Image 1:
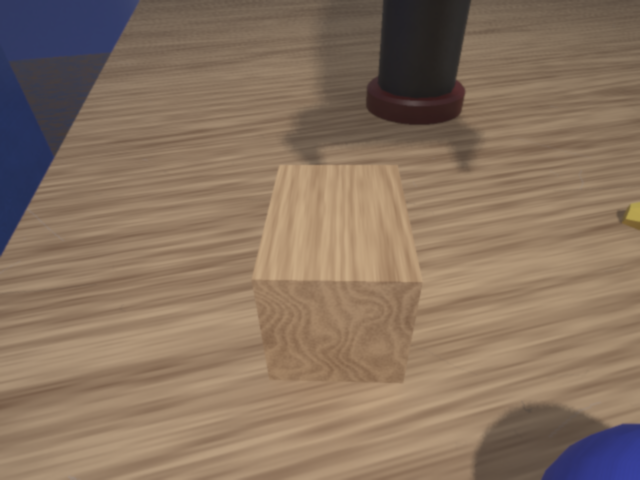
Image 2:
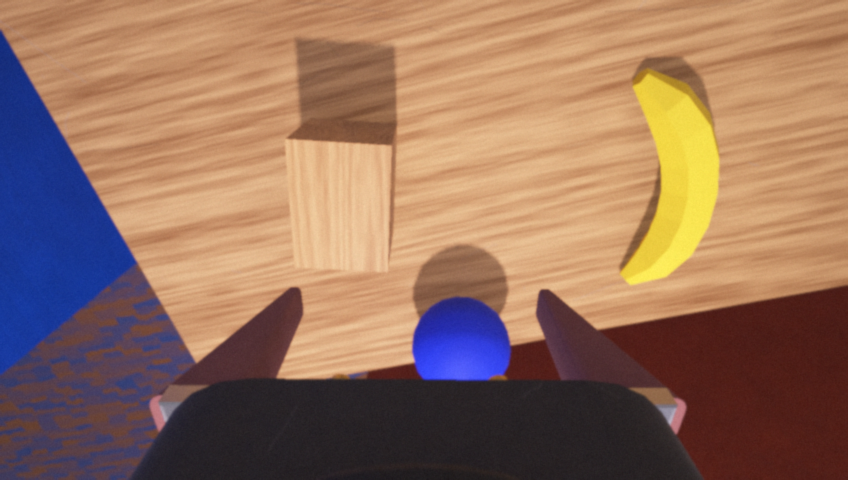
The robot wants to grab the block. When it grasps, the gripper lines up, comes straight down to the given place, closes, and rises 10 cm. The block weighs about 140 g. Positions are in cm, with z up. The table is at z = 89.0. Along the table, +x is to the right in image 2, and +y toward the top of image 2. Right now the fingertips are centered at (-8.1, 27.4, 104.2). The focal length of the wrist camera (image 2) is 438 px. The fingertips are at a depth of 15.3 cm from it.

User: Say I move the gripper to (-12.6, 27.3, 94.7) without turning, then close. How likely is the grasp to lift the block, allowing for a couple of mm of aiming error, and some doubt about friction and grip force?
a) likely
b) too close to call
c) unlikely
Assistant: b

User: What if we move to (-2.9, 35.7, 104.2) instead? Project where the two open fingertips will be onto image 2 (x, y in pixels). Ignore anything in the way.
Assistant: (460, 38) and (766, 41)

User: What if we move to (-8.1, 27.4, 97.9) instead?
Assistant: (334, 226) and (505, 227)

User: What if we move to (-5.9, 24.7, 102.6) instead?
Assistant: (374, 333) and (574, 334)

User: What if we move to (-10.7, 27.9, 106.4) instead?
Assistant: (195, 326) and (469, 327)
